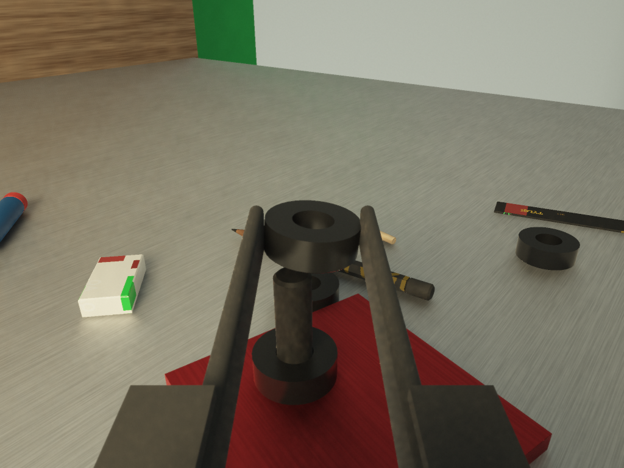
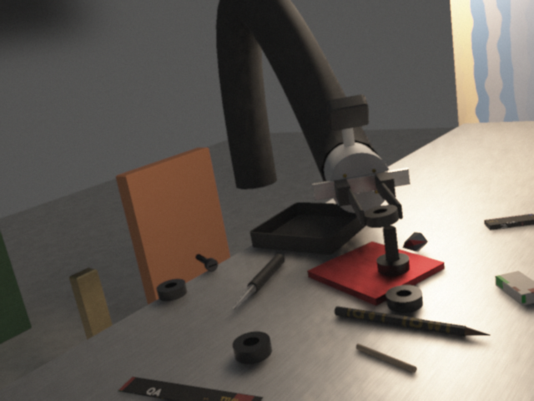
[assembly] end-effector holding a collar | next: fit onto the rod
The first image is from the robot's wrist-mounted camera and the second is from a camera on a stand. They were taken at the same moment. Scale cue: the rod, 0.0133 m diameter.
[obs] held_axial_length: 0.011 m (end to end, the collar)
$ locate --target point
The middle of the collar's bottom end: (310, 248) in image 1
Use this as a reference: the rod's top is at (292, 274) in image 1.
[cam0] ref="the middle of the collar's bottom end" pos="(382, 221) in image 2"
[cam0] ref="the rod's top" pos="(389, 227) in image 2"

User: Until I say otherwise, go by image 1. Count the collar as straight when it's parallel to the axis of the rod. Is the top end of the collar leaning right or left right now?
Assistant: Right
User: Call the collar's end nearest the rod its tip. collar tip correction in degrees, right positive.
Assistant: 5.1
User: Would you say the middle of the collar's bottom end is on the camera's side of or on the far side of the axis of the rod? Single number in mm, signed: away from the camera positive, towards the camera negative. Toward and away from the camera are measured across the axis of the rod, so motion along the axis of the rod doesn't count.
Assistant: 2.8
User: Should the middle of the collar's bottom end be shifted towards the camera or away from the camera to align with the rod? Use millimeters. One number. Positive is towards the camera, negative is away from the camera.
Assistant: 2.8
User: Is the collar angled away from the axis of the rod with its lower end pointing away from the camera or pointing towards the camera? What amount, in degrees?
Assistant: Away, 0.3°
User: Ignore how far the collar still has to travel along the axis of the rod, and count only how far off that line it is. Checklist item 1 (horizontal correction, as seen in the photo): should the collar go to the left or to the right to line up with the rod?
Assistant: Left
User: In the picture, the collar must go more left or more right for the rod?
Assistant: More left
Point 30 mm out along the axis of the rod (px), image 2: (386, 198)
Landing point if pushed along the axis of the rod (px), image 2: (383, 229)
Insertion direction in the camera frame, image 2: [0.17, 0.95, 0.28]
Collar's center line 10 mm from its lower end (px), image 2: (380, 212)
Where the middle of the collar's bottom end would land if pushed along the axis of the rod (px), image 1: (310, 269)
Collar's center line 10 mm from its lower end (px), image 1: (313, 222)
